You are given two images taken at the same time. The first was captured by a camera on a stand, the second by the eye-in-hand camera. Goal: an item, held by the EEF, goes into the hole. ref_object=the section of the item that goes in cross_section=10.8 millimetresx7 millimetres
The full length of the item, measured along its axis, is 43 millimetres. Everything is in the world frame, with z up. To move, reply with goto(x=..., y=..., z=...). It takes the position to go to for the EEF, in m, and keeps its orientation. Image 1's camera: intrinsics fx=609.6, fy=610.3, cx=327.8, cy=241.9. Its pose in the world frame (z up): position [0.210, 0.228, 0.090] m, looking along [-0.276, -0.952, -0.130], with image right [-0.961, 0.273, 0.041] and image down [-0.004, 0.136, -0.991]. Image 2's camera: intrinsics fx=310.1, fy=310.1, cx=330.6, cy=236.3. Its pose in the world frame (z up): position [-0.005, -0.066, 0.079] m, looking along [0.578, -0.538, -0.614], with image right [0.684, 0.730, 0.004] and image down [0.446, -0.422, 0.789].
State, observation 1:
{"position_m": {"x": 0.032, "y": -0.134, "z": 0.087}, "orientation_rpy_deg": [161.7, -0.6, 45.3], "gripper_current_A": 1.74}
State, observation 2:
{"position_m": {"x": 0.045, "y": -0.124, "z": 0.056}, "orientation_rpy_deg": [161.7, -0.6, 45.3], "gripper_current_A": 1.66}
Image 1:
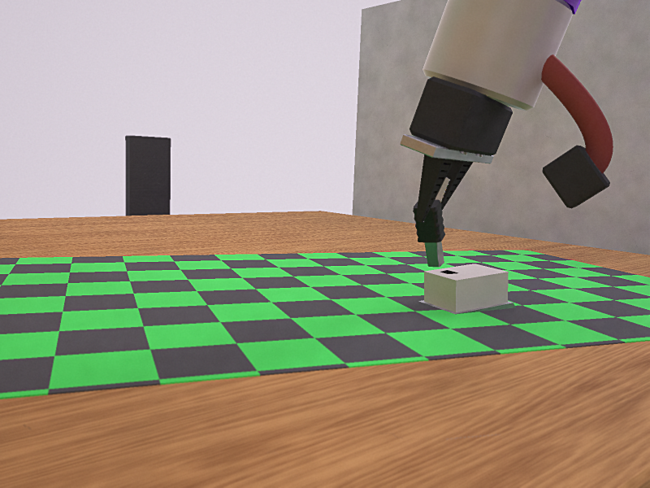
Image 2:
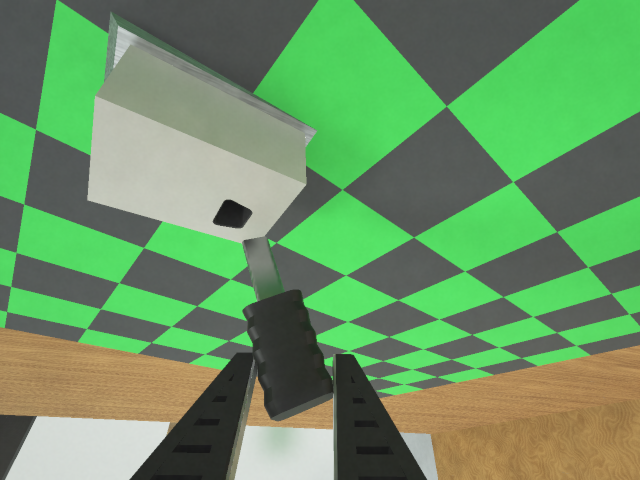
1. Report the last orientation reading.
[161.7, -0.6, 45.3]
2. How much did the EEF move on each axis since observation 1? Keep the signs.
{"x": 0.013, "y": 0.010, "z": -0.031}
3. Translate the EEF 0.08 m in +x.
goto(x=0.125, y=-0.124, z=0.056)
